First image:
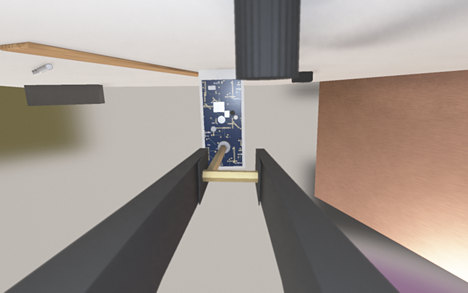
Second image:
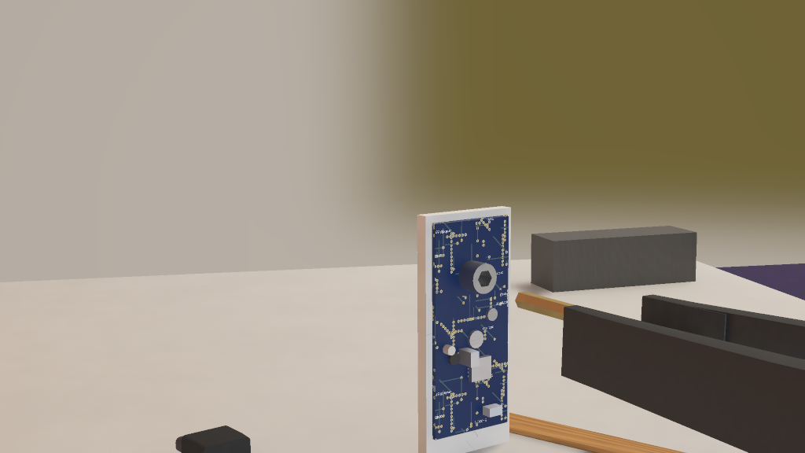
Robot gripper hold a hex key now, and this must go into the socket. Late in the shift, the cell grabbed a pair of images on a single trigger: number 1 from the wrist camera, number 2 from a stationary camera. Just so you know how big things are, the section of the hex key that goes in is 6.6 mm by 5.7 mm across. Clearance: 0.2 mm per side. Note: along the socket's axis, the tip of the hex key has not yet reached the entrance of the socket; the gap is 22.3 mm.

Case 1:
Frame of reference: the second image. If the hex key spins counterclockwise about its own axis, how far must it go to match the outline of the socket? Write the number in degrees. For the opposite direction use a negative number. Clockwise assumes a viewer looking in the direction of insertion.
+2
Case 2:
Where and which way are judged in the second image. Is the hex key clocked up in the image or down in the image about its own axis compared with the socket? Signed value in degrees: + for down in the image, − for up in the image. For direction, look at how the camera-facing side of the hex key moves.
-2
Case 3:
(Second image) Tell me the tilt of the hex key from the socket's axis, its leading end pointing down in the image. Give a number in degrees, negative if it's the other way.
-1
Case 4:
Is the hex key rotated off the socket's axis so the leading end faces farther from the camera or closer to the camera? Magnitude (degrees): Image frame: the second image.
closer, 2 degrees
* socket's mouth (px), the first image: (223, 147)
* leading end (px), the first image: (223, 148)
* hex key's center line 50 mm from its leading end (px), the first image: (215, 162)
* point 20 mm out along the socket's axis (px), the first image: (222, 152)
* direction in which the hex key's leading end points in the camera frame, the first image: [0.04, -0.17, 0.98]
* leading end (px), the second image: (520, 299)
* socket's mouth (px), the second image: (484, 278)
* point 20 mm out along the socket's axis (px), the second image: (518, 286)
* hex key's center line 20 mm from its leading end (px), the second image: (558, 309)
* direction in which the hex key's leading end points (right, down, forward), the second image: [-0.60, -0.14, 0.79]
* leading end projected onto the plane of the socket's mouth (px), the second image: (482, 289)
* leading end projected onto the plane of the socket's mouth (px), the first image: (224, 143)
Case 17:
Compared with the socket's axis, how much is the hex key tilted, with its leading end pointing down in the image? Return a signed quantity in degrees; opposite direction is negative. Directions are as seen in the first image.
+1
